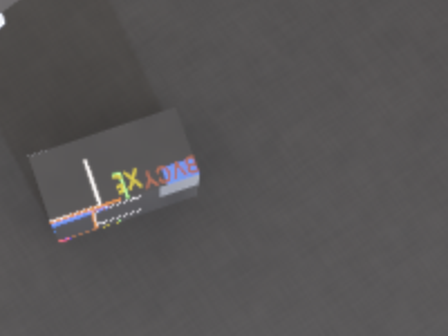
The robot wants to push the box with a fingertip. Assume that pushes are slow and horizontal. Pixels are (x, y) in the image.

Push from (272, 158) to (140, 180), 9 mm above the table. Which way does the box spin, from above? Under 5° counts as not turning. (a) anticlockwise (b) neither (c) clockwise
b
